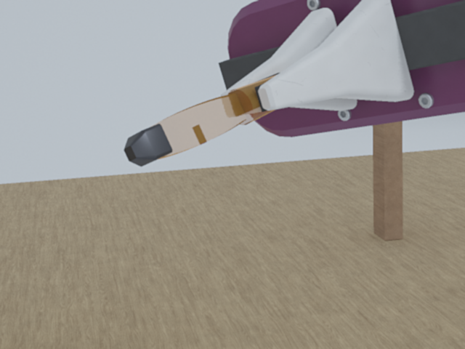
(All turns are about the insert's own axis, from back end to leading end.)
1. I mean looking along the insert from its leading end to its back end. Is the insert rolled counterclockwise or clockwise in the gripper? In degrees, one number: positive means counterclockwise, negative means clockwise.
11
